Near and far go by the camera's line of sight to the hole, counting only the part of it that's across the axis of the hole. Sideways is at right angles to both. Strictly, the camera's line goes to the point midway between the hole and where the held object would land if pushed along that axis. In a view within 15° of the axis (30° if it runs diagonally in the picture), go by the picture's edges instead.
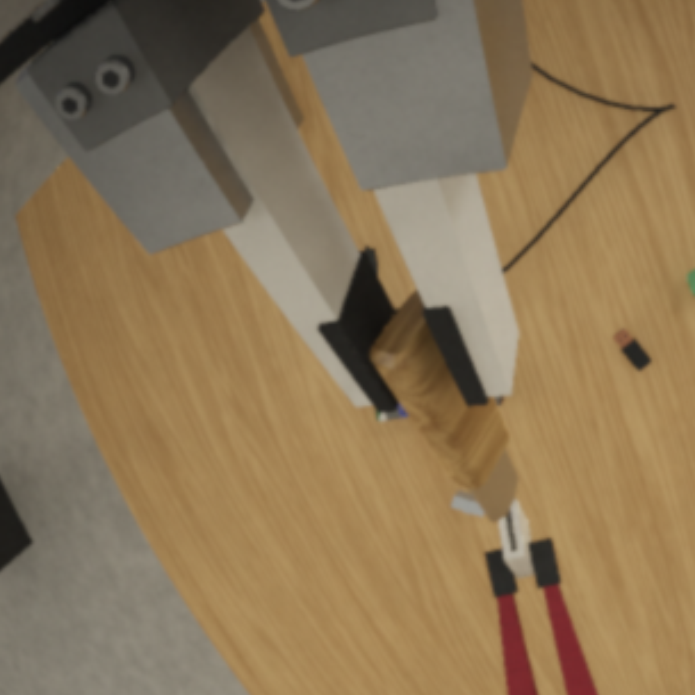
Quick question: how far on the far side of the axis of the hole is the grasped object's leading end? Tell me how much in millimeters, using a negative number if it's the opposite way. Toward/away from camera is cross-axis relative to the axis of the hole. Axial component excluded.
-5.7
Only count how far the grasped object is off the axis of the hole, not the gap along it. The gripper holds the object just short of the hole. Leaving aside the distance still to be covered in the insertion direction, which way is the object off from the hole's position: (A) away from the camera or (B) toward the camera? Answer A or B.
B
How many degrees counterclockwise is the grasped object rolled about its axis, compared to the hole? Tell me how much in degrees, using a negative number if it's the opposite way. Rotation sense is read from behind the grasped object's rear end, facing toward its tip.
-36
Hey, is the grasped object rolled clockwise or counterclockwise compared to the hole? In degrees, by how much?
clockwise, 36°
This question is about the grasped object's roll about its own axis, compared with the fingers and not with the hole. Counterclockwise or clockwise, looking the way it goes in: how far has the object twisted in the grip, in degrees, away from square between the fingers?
clockwise, 24 degrees
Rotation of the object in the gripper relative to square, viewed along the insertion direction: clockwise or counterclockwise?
Clockwise
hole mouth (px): (510, 528)
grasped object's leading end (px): (509, 507)
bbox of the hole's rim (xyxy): [503, 506, 516, 551]
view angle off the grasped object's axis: 25°
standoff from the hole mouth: 29.3 mm
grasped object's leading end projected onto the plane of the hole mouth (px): (524, 535)
